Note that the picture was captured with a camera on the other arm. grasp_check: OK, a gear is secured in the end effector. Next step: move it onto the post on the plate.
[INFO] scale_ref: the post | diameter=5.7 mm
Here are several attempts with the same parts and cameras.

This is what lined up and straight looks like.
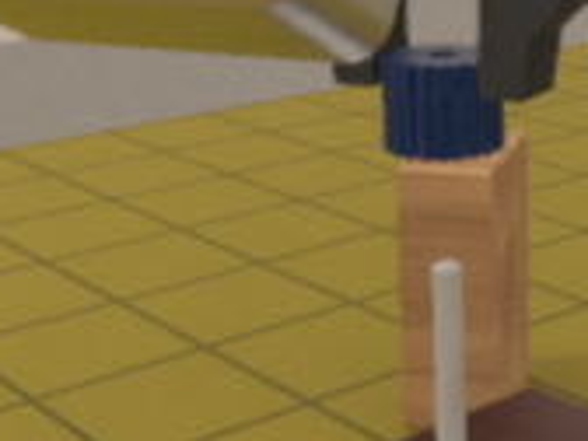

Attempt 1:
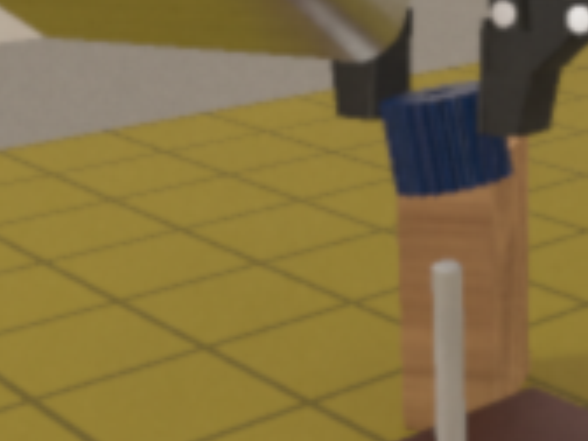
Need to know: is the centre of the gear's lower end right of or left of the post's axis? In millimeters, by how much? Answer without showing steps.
right, 2 mm
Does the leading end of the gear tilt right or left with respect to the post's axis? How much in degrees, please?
right, 9°
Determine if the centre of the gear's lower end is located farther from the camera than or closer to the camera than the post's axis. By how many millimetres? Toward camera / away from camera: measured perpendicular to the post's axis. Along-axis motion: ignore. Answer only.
farther, 3 mm
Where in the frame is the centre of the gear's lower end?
[455, 182]
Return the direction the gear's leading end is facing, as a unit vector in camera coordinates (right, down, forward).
[0.17, 0.97, 0.15]
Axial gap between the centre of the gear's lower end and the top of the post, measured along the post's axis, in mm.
16 mm

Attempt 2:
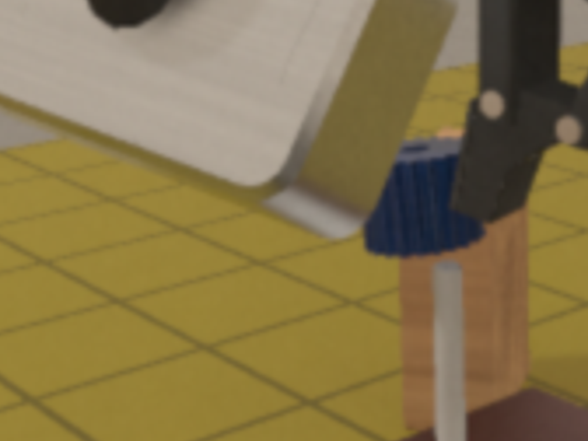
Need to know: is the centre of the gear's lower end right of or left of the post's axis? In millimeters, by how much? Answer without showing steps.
left, 4 mm
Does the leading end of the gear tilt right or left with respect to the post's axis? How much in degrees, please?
right, 5°
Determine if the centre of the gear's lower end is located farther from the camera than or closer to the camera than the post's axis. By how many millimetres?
closer, 5 mm
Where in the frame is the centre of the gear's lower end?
[425, 241]
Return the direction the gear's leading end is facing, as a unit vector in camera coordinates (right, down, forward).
[0.10, 0.98, 0.18]
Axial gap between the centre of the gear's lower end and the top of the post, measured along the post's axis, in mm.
6 mm

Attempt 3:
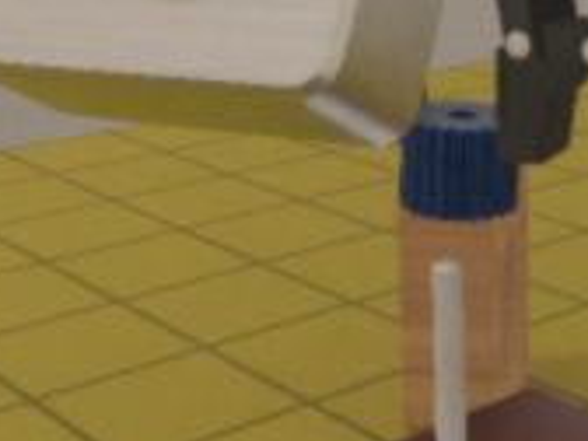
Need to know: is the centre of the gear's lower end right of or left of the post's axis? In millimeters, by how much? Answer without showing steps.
right, 2 mm
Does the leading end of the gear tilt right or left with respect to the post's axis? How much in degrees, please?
left, 3°
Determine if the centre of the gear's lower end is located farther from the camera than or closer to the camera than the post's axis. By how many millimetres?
farther, 4 mm
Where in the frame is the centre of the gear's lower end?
[458, 203]
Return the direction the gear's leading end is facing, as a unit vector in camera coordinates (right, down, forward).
[-0.04, 0.96, 0.26]
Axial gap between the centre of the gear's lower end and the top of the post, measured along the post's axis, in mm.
11 mm

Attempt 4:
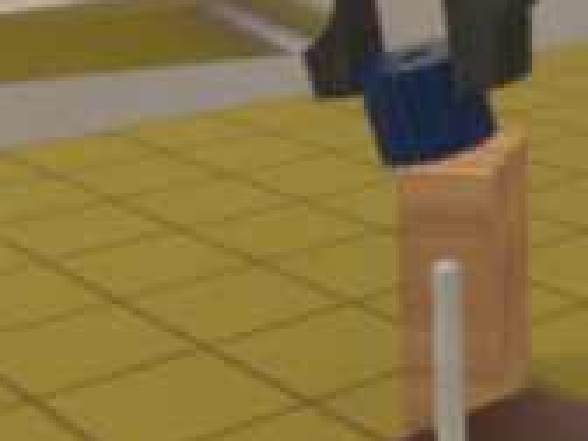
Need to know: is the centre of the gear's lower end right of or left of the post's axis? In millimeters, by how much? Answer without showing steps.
left, 1 mm
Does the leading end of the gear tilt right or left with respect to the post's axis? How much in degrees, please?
right, 14°
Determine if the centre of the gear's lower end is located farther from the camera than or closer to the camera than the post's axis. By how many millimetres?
closer, 1 mm
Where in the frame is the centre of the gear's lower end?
[439, 144]
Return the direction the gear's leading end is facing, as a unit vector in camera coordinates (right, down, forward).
[0.25, 0.93, 0.27]
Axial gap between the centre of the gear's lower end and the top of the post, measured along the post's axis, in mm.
24 mm

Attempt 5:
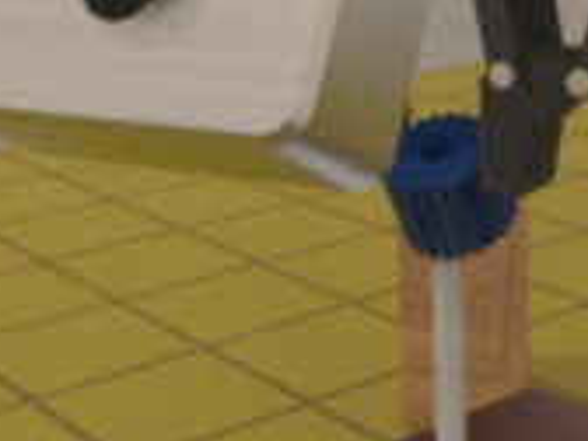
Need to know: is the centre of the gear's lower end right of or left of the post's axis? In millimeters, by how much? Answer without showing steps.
right, 3 mm
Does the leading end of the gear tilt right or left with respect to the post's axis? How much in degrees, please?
right, 14°
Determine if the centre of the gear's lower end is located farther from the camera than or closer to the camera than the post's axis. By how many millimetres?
farther, 2 mm
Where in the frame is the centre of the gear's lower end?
[461, 218]
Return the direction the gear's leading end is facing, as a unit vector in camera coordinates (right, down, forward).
[0.23, 0.74, 0.63]
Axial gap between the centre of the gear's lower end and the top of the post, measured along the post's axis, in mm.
9 mm
